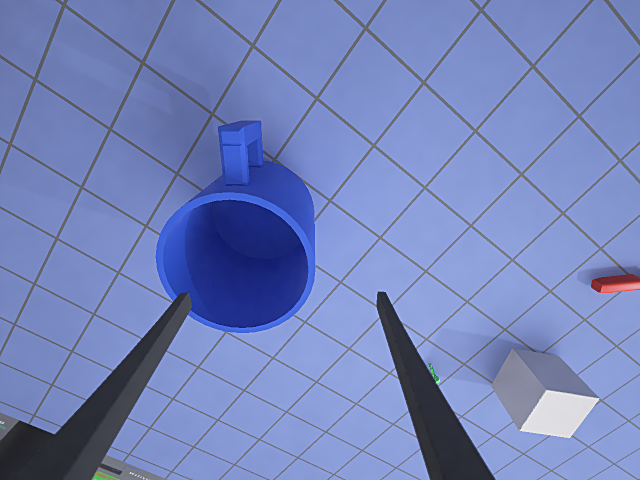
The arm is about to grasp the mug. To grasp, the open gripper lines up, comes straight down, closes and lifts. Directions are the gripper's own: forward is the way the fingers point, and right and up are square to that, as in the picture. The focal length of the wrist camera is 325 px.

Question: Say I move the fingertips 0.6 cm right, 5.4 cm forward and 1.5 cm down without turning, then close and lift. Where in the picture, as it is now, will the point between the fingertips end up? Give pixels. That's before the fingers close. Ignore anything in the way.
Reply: (305, 265)

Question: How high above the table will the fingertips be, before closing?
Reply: 8.5 cm

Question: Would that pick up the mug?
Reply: Yes.
